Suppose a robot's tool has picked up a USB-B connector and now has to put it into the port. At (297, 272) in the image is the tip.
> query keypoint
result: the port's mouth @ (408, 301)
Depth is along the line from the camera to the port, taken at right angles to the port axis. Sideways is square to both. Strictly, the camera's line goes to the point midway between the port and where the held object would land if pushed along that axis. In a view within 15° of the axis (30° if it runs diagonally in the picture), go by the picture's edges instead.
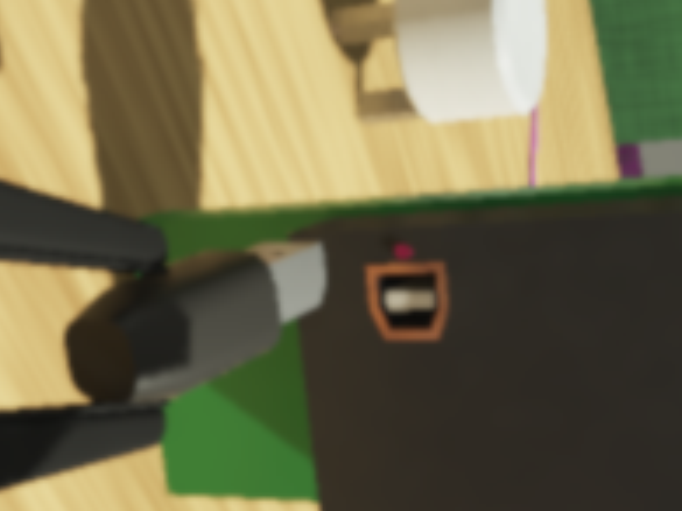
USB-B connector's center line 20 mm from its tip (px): (191, 320)
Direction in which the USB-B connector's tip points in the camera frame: [0.57, -0.28, 0.77]
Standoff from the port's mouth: 20.2 mm
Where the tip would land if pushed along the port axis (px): (360, 244)
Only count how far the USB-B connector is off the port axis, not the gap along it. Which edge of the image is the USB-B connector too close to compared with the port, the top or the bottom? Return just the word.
top
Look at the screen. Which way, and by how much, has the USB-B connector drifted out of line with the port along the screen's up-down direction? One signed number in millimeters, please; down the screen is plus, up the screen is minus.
-9.6 mm
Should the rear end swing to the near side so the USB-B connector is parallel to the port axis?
Yes
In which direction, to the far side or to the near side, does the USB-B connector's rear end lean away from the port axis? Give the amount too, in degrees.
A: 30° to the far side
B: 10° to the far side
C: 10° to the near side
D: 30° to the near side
B
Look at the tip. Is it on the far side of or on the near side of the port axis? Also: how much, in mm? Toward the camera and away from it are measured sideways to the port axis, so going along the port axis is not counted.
2.0 mm to the far side
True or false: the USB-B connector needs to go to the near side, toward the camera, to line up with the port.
True
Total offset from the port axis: 9.8 mm
